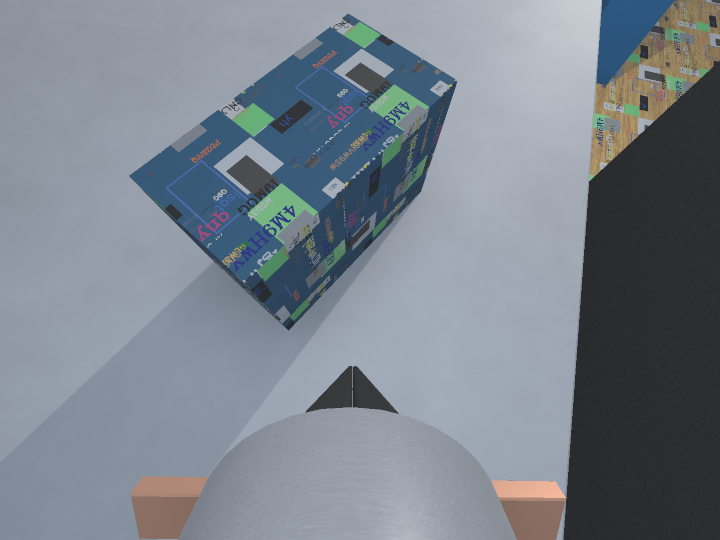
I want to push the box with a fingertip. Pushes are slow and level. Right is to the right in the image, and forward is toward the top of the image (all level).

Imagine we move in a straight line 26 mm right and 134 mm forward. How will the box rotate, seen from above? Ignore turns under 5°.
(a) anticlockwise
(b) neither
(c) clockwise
a

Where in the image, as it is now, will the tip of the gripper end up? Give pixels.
(398, 137)

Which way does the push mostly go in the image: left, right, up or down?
up

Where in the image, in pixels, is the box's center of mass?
(315, 185)

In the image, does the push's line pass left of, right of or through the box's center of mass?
Right of it

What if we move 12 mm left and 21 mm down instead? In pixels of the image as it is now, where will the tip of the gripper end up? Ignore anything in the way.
(329, 375)

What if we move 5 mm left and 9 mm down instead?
(342, 372)
